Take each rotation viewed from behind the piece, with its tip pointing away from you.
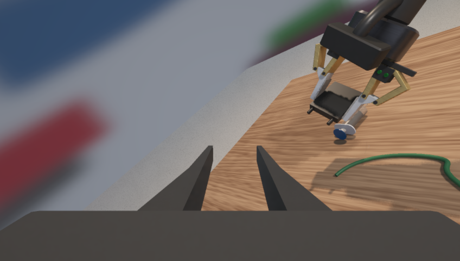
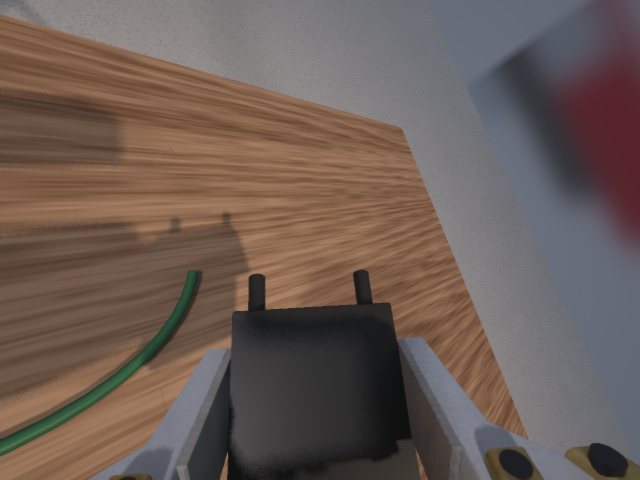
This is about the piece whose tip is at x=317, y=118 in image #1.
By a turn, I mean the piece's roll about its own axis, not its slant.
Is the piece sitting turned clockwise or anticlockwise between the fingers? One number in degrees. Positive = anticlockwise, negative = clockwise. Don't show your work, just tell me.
-8
